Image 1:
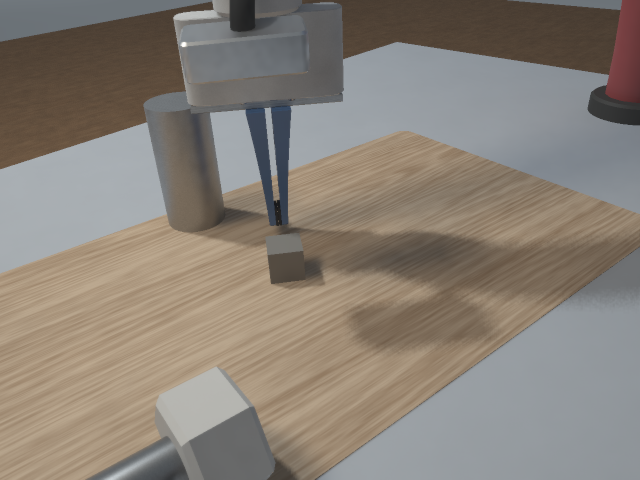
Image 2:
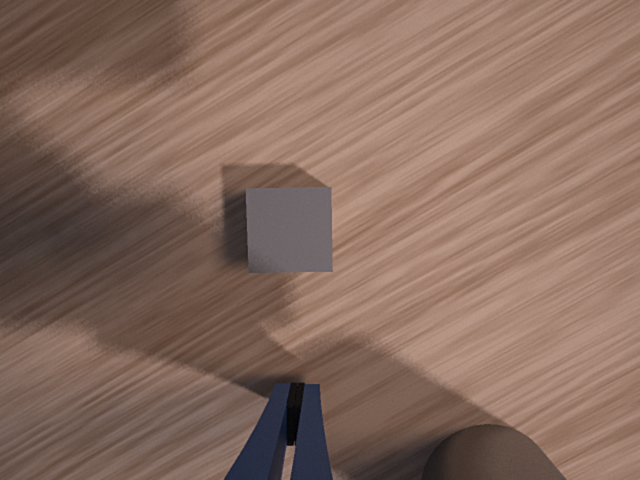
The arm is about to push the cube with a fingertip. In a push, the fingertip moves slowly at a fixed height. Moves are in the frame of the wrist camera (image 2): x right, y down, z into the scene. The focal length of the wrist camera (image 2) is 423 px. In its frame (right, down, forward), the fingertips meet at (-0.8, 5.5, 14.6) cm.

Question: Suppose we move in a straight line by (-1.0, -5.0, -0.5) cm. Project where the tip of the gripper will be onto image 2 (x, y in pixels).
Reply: (267, 255)

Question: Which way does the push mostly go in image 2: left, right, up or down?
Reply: up

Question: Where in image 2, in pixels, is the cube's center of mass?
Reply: (293, 227)

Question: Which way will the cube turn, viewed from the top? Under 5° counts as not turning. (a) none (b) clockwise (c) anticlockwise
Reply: b
